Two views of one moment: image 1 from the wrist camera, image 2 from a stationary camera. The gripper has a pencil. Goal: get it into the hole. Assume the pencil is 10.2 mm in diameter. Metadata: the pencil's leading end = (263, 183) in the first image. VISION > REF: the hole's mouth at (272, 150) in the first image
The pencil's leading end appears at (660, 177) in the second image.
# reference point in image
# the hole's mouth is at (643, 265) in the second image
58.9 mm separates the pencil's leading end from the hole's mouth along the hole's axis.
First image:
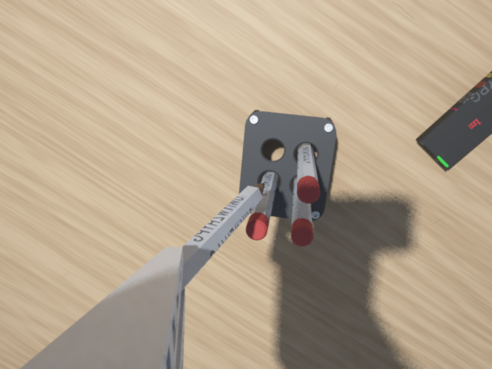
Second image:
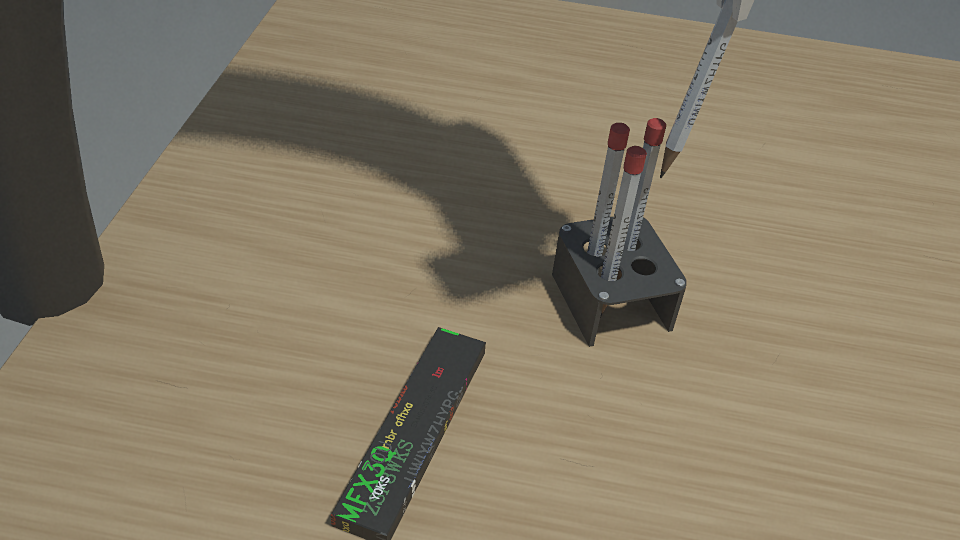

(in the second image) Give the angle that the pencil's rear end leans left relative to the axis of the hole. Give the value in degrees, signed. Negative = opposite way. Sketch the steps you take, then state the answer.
Leading end at (660, 177)
50 mm back along its center line: (695, 95)
If it were straight, that would be at (680, 97)
The difference has a component of 13.7 px right
At about 2.03 px/mm, that's 13.7 / 2.03 = 6.7 mm
Its rear end leans asin(6.7 / 50) = 8° that way, so its leading end points left
Answer: -8
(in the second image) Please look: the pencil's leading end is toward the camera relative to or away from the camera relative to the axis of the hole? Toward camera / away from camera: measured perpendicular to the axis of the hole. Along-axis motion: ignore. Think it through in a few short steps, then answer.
Leading end at (660, 177), hole at (643, 265)
Gap along the axis ≈ 58.9 mm
Pushed straight in, it lands at (640, 259)
Its miss has a component of 5.4 px away from the camera
Scale that way ≈ 1.14 px/mm
Offset = 5.4 / 1.14 = 4.7 mm
Answer: Away
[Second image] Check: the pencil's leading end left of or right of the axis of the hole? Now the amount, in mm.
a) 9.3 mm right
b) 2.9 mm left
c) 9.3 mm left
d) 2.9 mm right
b
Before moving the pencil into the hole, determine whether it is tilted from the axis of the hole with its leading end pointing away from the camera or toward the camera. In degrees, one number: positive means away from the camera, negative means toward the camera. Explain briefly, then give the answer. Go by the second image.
Leading end at (660, 177)
50 mm back along its center line: (695, 95)
If it were straight, that would be at (680, 97)
The difference has a component of 7.1 px away from the camera
At about 1.05 px/mm, that's 7.1 / 1.05 = 6.8 mm
Its rear end leans asin(6.8 / 50) = 8° that way, so its leading end points toward the camera
Answer: -8
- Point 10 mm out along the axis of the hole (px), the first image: (271, 153)
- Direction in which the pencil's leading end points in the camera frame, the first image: [0.31, -0.28, 0.91]
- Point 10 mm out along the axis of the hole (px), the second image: (647, 252)
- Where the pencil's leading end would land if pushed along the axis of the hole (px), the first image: (271, 158)
